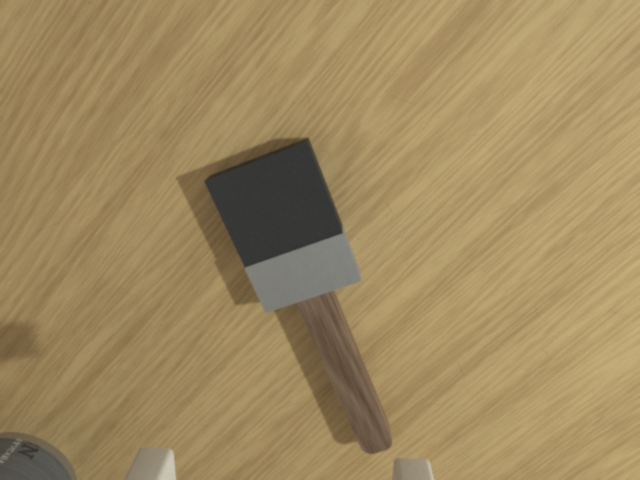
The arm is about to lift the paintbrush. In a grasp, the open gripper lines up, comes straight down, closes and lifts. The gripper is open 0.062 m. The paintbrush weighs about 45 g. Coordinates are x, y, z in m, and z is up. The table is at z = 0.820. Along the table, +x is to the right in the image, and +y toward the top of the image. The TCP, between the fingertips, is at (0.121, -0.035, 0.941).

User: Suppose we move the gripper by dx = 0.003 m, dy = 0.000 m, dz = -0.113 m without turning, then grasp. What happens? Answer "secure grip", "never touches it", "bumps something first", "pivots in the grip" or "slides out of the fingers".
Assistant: secure grip

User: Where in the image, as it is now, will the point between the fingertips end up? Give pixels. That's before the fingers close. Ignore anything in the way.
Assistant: (310, 296)

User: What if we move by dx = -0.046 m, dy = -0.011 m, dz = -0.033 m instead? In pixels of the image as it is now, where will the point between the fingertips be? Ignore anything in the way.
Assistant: (165, 424)

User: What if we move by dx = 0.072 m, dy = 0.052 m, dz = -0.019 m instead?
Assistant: (540, 283)
